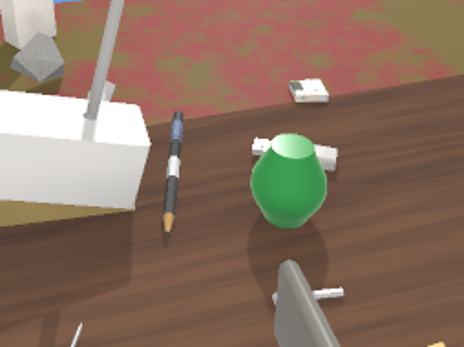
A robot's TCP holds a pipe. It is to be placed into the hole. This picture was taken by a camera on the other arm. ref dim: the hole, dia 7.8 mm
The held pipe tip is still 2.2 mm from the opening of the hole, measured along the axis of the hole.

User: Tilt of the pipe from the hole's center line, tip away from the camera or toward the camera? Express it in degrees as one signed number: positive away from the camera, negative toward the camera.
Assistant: -2

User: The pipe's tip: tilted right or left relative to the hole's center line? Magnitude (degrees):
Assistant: left, 1 degree

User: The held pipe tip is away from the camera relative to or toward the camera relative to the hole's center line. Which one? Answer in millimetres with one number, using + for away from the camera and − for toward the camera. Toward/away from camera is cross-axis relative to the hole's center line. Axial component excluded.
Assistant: +0.4

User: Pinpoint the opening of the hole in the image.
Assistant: [90, 115]

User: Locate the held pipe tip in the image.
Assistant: [92, 112]

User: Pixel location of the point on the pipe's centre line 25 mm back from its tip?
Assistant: [101, 72]

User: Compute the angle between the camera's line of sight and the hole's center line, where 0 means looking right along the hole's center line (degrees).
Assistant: 59 degrees

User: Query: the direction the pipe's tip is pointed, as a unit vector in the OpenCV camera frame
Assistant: [-0.21, 0.88, 0.43]

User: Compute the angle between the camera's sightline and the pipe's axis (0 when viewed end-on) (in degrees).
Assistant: 61 degrees

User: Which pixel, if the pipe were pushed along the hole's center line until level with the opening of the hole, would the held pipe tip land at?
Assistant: [91, 115]
